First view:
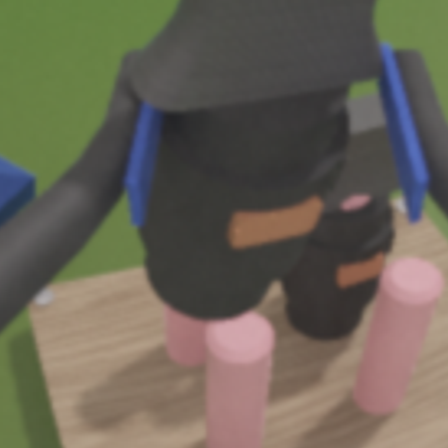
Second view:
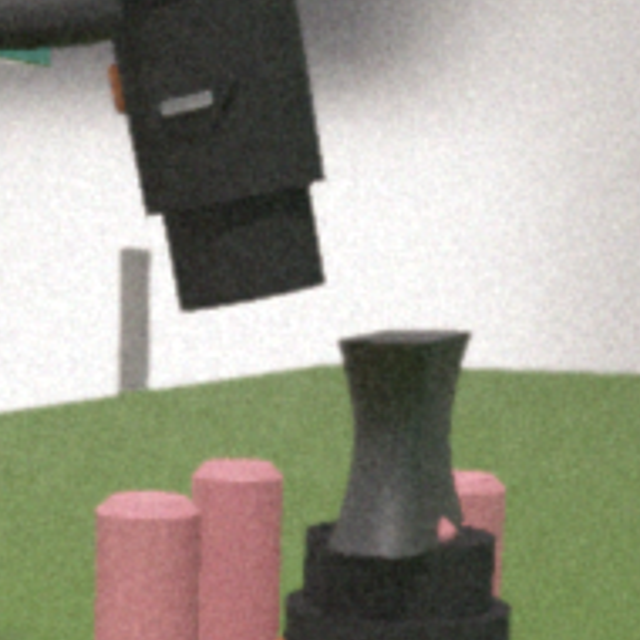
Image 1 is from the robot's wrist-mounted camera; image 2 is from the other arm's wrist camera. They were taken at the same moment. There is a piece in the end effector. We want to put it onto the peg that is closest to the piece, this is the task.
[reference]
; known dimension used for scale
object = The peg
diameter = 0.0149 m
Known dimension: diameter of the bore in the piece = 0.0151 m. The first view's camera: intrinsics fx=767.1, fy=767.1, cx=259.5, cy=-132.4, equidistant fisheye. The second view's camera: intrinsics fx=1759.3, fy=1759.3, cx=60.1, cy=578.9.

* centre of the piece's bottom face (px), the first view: (208, 266)
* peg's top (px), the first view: (239, 331)
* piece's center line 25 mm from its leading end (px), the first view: (229, 194)
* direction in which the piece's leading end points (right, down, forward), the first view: [-0.18, 0.86, 0.48]
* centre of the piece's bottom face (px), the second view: (253, 299)
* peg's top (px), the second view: (238, 463)
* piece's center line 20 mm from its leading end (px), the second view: (231, 177)
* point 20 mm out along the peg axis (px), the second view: (241, 340)
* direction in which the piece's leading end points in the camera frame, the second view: [0.20, 0.96, 0.18]
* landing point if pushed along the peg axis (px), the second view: (248, 458)
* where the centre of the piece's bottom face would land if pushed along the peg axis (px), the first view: (208, 341)
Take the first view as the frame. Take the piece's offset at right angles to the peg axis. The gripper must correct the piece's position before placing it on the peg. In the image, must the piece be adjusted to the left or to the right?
To the right
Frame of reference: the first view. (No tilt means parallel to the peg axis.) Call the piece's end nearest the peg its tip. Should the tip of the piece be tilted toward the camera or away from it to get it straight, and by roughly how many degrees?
Toward the camera, 8.6°
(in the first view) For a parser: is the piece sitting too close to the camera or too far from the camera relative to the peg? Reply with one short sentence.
It is too close to the camera.
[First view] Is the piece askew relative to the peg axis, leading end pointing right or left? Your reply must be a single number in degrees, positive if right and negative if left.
-8.0
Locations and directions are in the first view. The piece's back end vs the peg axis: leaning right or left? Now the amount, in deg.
8.0 degrees right
